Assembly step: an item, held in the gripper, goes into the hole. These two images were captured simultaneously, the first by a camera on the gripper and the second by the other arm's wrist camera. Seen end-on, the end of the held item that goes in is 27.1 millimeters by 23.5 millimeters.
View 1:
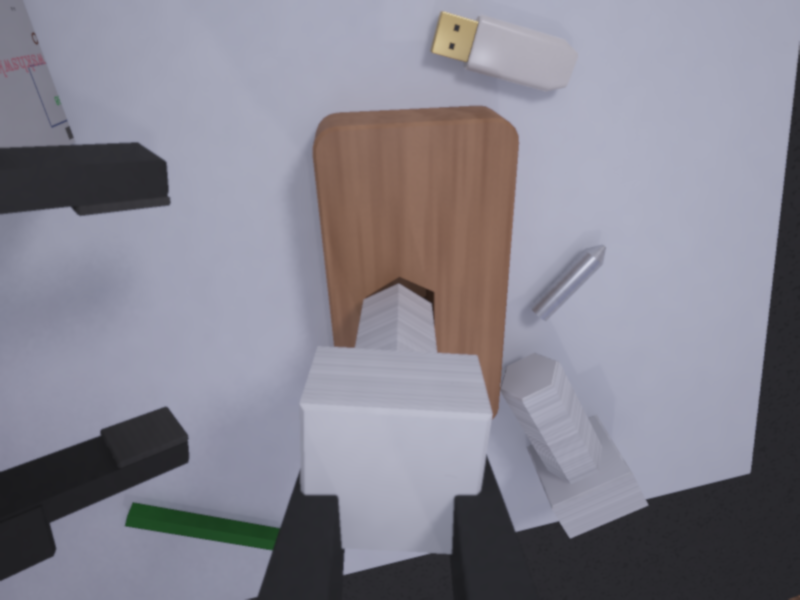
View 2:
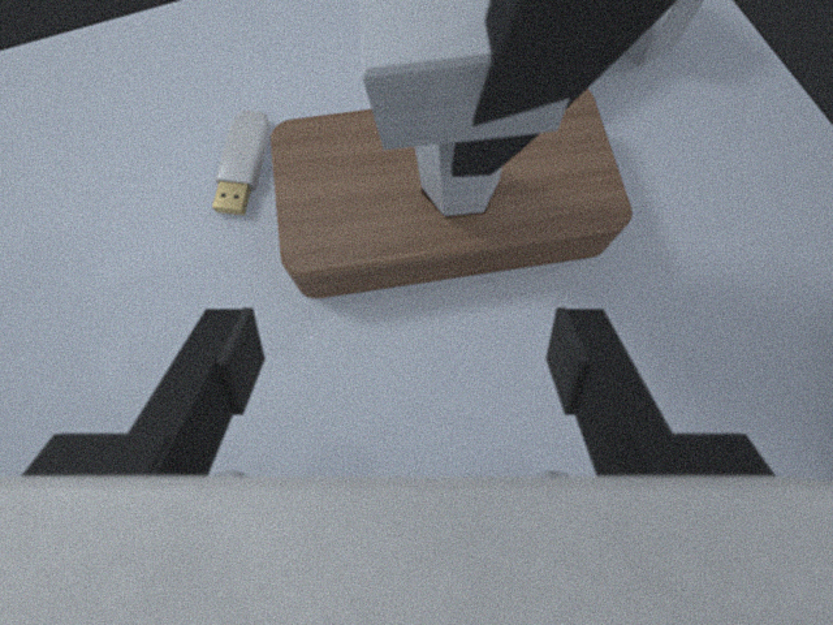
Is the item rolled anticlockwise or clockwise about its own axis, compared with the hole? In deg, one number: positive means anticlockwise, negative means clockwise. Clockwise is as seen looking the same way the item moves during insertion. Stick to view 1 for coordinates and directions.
-6
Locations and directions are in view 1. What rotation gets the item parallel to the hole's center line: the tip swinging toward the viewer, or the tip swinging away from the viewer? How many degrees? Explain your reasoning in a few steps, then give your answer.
Tip at (396, 318)
50 mm back along its center line: (393, 398)
If it were straight, that would be at (412, 413)
The difference has a component of 17.5 px toward the viewer
At about 2.87 px/mm, that's 17.5 / 2.87 = 6.1 mm
Its rear end leans asin(6.1 / 50) = 7° that way, so its tip points away from the viewer
=> 7 degrees toward
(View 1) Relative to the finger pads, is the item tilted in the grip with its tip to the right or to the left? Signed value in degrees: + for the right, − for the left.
2
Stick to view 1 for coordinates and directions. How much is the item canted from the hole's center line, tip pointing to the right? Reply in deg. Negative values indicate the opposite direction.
5
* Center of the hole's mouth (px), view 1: (400, 311)
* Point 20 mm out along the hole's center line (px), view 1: (406, 342)
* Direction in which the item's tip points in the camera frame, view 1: [0.01, -0.39, 0.92]
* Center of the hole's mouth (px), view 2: (459, 186)
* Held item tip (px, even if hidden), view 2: (460, 183)
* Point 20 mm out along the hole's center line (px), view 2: (465, 151)
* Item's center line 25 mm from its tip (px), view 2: (461, 144)
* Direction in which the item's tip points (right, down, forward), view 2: [0.09, 0.19, 0.98]
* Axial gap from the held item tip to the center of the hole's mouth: 5.3 mm
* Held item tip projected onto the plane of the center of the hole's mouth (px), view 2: (459, 191)
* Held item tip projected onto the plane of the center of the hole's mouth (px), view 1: (395, 310)
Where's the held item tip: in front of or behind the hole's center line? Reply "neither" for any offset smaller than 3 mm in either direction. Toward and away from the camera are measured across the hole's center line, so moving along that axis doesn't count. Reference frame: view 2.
neither
